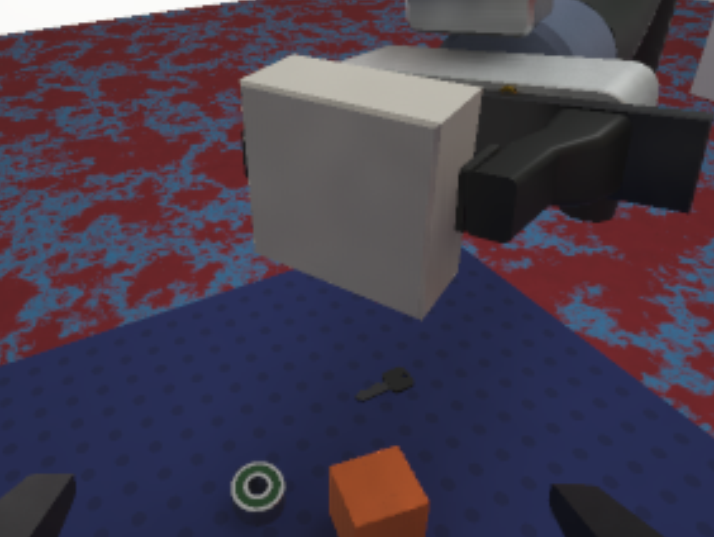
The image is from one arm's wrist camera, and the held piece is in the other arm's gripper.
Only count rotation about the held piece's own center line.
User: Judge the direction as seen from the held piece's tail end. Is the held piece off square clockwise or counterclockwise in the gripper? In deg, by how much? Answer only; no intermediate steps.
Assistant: 5° counterclockwise
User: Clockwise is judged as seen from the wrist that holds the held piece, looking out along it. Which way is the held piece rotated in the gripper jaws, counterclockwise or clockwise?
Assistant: counterclockwise
